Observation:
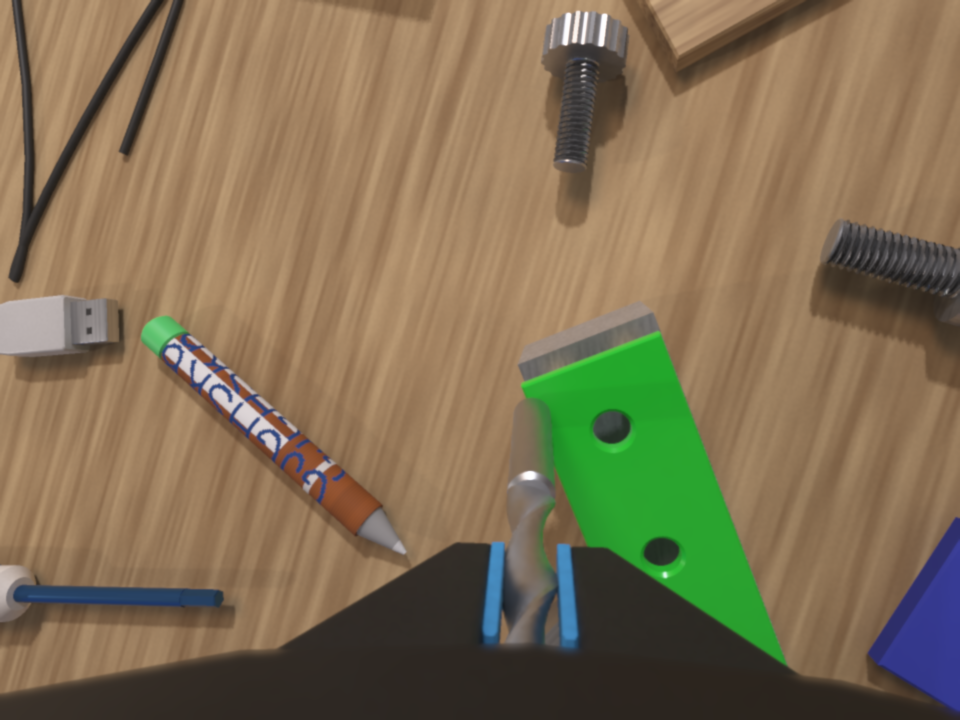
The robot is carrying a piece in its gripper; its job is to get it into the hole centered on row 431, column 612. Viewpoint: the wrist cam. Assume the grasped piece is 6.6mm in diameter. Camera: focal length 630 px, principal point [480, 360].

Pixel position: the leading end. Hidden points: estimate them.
[532, 413]

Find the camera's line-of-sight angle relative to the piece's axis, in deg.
22°

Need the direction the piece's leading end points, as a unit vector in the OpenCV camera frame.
[0.08, -0.30, 0.95]

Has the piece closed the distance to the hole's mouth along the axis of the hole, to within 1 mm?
yes

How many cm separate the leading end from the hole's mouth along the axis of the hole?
0.0 cm

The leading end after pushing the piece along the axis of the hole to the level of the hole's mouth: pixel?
[532, 412]

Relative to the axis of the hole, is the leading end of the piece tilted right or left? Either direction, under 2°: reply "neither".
left

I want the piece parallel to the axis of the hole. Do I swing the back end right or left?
left

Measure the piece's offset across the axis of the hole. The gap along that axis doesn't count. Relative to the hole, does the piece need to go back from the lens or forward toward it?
Back from the lens, 4 mm.

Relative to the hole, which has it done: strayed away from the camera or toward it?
toward

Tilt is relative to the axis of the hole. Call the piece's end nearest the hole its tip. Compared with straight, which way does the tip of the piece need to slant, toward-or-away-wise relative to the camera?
Away from the camera

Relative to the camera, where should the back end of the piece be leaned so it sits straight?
Toward the camera

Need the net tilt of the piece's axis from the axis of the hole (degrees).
7°
